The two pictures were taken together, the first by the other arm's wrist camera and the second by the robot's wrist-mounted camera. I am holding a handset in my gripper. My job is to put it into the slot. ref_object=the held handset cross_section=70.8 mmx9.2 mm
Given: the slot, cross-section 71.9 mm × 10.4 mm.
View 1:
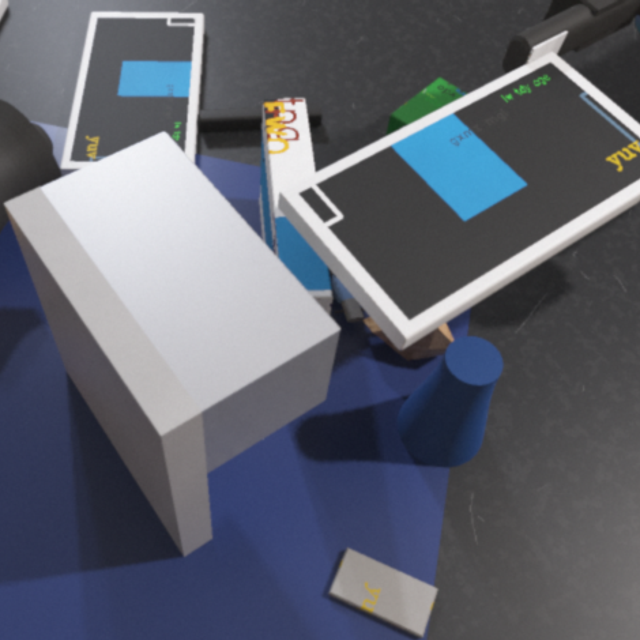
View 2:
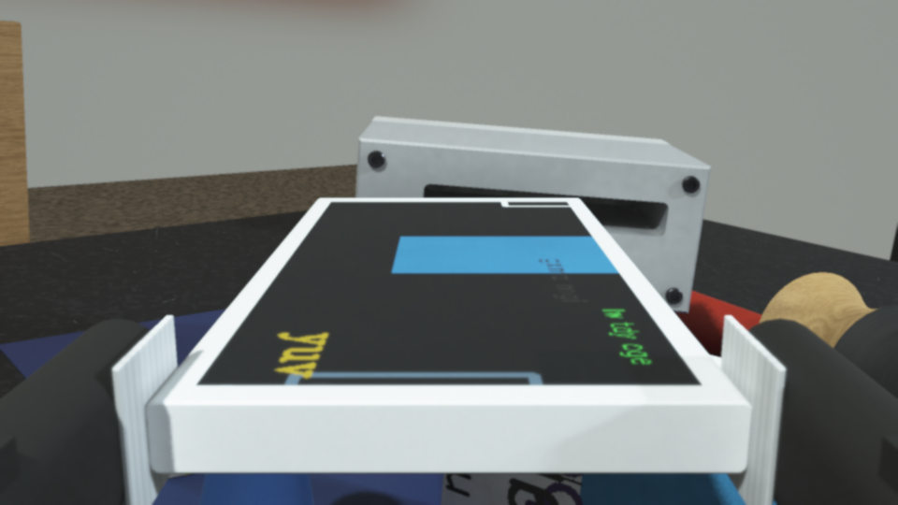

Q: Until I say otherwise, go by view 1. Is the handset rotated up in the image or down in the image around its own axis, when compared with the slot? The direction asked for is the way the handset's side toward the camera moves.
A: Down
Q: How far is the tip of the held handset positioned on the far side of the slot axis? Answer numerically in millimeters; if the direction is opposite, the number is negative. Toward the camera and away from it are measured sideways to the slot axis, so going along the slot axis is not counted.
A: -15.7
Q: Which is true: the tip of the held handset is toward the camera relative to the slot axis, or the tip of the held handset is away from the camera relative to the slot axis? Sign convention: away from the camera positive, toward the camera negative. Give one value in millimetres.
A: -15.7
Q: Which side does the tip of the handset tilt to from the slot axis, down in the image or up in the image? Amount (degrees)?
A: Down, 0.3 degrees
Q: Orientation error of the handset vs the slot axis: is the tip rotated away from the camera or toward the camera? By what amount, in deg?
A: Away, 0.8 degrees
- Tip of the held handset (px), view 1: (337, 268)
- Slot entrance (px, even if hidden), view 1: (238, 244)
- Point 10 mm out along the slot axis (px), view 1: (261, 231)
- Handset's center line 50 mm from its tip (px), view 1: (447, 206)
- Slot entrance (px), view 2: (545, 210)
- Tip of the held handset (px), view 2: (449, 215)
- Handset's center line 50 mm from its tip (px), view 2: (449, 260)
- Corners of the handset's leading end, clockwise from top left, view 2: (316, 198), (581, 198), (580, 231), (317, 231)
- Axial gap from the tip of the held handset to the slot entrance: 21.6 mm
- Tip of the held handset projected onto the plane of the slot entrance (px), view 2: (448, 199)
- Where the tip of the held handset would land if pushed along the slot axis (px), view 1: (285, 297)
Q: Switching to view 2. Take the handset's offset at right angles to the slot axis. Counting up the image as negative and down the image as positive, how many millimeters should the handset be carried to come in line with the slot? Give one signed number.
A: +3.3 mm
